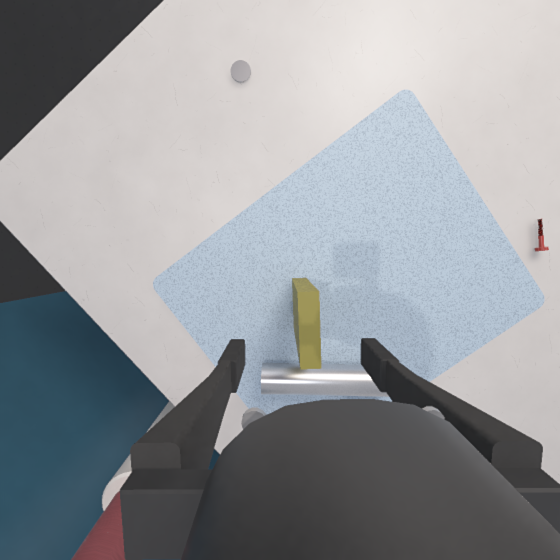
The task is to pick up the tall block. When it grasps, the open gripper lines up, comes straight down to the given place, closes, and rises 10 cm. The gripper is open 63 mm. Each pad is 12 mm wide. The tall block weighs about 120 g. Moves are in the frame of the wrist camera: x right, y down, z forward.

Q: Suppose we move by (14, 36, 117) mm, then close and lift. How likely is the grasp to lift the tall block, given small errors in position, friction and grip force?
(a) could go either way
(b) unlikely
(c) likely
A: a

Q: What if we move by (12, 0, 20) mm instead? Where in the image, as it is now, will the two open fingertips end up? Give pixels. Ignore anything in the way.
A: (268, 343) and (369, 342)

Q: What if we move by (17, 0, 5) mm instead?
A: (277, 349) and (388, 349)
